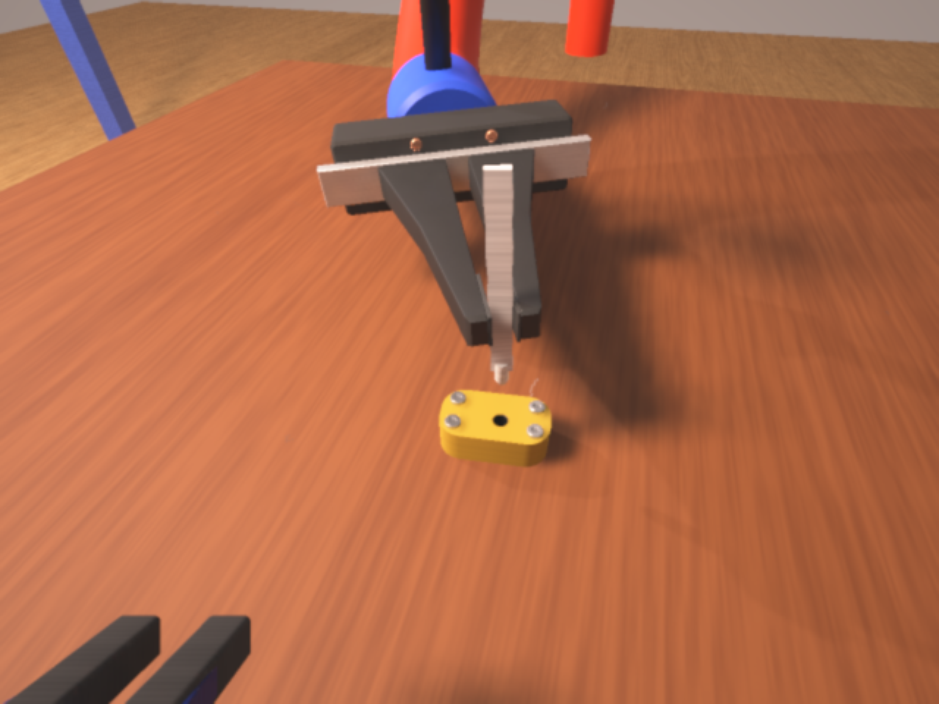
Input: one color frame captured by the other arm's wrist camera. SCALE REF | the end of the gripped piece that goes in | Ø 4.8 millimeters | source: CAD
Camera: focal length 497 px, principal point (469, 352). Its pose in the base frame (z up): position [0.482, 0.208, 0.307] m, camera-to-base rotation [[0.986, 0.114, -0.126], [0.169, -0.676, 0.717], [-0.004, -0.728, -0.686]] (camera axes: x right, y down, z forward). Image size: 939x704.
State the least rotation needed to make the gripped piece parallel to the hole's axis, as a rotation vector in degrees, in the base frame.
[-1, 3, 0]
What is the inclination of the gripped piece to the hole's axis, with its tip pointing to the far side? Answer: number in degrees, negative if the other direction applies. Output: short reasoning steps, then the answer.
Tip at (502, 382)
50 mm back along its center line: (499, 258)
If it were straight, that would be at (509, 258)
The difference has a component of 0.9 px to the near side
At about 1.98 px/mm, that's 0.9 / 1.98 = 0.5 mm
Its top leans asin(0.5 / 50) = 1° that way, so its tip points to the far side
=> 1
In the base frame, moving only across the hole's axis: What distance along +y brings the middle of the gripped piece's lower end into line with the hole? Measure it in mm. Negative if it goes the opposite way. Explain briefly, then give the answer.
Move right ≈ 0.2 mm, along [1.00, 0.08, 0.00]
Move to the far side ≈ -2.0 mm, along [-0.08, 1.00, 0.00]
y: 0.2 × 0.08 + -2.0 × 1.0 = -2.0 mm
=> -2.0
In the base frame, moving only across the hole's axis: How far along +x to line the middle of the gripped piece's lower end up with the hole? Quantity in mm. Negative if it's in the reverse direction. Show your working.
Move right ≈ 0.2 mm, along [1.00, 0.08, 0.00]
Move to the far side ≈ -2.0 mm, along [-0.08, 1.00, 0.00]
x: 0.2 × 1.0 + -2.0 × -0.08 = 0.4 mm
=> 0.4
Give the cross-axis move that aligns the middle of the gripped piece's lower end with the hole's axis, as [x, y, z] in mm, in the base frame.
[0.4, -2.0, 0.0]
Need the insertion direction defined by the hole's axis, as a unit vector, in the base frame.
[0.00, 0.00, -1.00]
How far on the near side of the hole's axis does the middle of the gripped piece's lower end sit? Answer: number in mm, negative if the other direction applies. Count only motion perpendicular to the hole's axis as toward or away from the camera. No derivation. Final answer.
-2.0
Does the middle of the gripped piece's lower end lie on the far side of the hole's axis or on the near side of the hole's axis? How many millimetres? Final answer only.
2.0 mm to the far side
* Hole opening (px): (500, 420)
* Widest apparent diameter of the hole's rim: 15 px
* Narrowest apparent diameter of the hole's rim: 12 px
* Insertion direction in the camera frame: [0.00, 0.73, 0.69]
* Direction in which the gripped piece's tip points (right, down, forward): [0.06, 0.72, 0.69]
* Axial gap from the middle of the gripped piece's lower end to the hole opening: 18.3 mm
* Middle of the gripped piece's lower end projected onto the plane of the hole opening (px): (500, 416)
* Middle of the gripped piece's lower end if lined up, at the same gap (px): (502, 386)
